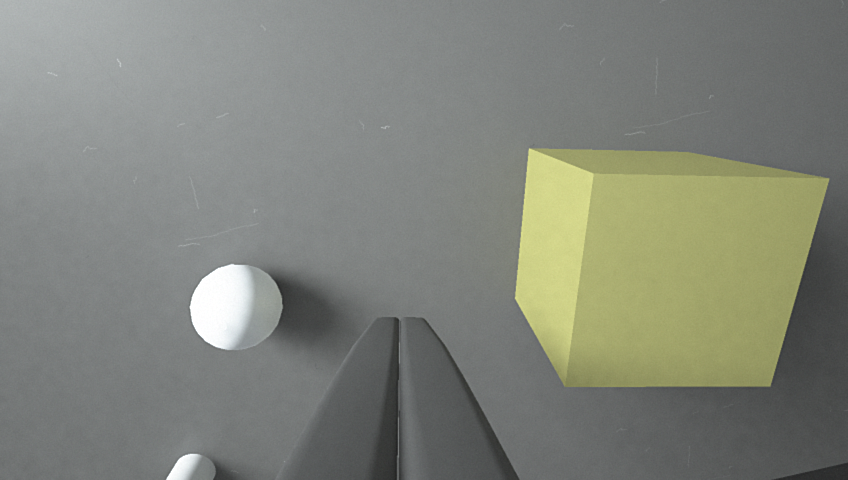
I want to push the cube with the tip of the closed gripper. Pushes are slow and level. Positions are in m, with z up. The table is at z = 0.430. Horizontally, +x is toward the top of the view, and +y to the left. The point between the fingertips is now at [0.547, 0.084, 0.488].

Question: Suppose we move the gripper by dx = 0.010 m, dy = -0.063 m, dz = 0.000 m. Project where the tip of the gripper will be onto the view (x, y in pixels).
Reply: [615, 289]

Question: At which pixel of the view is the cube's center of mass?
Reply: [634, 252]

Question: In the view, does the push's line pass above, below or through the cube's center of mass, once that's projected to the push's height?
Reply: Through it

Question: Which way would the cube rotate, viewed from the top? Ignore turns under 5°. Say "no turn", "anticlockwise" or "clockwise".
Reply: no turn
